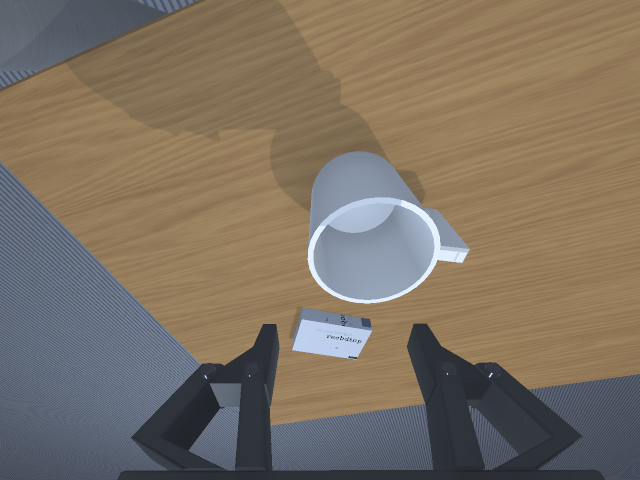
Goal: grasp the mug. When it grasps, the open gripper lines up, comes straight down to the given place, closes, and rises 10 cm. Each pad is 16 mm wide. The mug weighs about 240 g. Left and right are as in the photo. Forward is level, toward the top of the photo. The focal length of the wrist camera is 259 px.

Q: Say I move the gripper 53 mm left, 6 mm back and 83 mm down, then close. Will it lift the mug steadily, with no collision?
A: No

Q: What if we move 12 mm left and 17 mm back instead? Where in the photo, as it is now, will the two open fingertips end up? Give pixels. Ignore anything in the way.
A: (255, 358) and (377, 358)
